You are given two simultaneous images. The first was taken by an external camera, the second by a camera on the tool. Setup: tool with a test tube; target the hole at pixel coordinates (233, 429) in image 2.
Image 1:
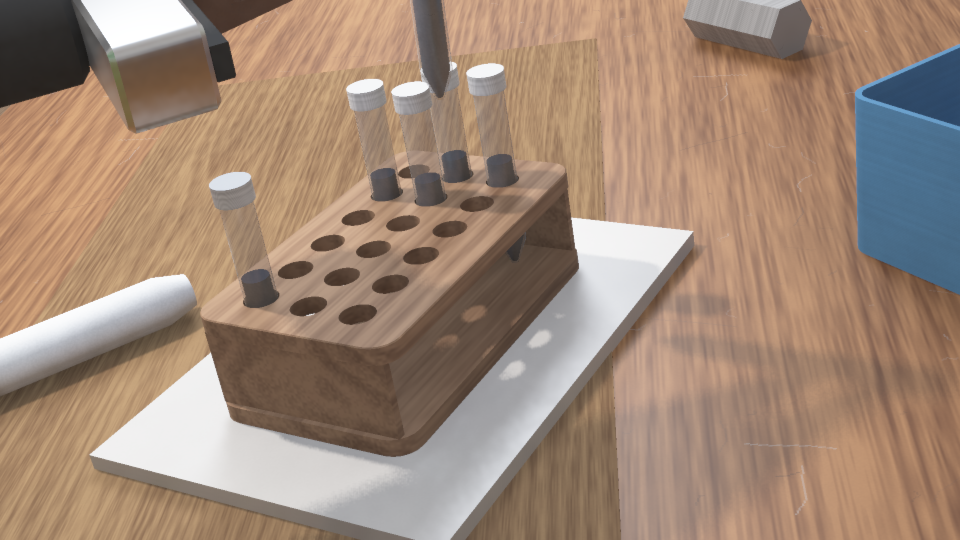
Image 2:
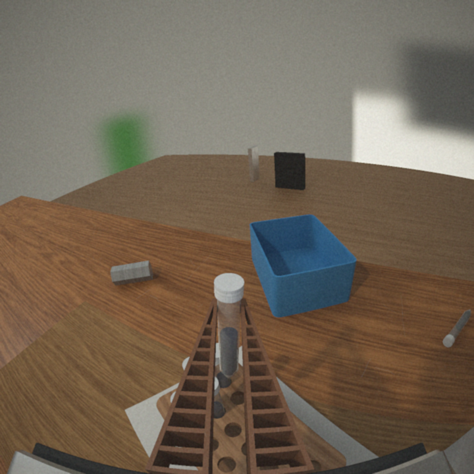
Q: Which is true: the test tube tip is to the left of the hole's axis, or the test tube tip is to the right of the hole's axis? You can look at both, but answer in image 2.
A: Right

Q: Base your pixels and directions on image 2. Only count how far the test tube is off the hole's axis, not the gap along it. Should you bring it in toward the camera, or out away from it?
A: In toward the camera

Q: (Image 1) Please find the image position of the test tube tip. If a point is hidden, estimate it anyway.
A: (440, 98)

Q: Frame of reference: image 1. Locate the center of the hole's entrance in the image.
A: (403, 223)

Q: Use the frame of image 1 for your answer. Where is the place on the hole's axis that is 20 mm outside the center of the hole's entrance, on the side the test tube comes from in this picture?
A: (393, 174)

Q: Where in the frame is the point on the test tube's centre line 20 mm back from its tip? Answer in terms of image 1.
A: (433, 47)

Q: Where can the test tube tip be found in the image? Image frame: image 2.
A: (229, 376)

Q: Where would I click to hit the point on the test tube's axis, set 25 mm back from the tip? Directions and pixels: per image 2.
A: (228, 354)

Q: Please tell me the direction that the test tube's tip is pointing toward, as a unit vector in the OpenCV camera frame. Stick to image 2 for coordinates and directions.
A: [-0.02, 0.89, 0.45]

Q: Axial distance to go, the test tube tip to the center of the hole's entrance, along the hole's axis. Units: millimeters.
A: 44 mm

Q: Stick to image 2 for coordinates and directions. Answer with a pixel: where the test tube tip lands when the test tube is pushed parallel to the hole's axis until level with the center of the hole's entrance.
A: (234, 404)

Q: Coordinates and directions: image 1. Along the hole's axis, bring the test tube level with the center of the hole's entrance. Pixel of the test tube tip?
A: (459, 206)
